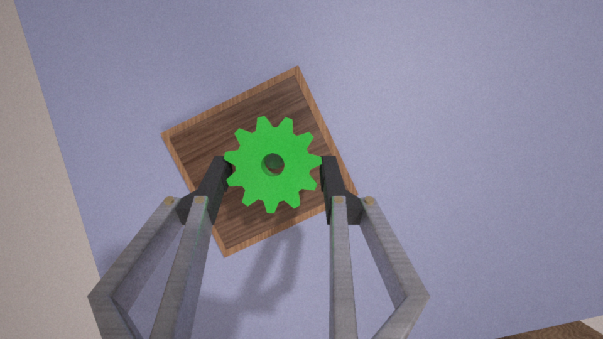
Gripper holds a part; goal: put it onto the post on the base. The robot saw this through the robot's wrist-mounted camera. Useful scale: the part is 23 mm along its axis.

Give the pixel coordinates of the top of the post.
[274, 159]

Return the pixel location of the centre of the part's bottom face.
[275, 162]

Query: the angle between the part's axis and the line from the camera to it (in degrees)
6 deg

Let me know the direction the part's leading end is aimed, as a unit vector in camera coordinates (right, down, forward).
[0.00, -0.09, 1.00]

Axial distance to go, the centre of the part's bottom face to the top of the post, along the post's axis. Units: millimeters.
Hard to tell when looking along the axis: roughly 0 to 12 mm. A look from the side would settle it.

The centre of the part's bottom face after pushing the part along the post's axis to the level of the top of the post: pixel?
[276, 162]

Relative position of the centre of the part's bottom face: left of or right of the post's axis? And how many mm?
Right, 1 mm

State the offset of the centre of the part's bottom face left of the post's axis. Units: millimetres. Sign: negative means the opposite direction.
-1

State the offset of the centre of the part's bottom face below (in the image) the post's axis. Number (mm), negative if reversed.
+3

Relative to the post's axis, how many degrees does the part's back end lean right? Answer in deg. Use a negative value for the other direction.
0

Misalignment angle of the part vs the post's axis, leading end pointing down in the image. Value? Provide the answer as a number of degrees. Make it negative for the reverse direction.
0
